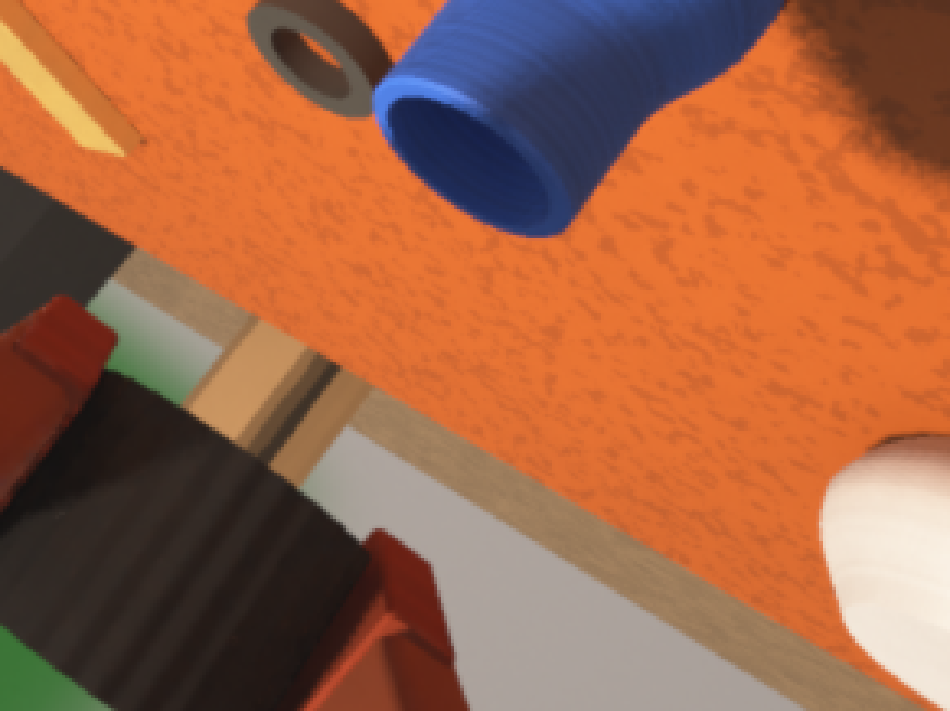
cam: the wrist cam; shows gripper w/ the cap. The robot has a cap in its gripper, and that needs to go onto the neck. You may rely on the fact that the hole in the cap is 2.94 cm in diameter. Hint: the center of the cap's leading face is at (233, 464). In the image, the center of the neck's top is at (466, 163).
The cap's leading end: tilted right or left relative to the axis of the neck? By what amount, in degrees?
3 degrees left
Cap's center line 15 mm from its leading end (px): (148, 586)
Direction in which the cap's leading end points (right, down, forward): [0.56, -0.79, 0.25]
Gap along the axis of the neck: 44.3 mm
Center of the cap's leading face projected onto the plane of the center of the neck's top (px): (471, 153)
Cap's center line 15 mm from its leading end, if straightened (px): (142, 581)
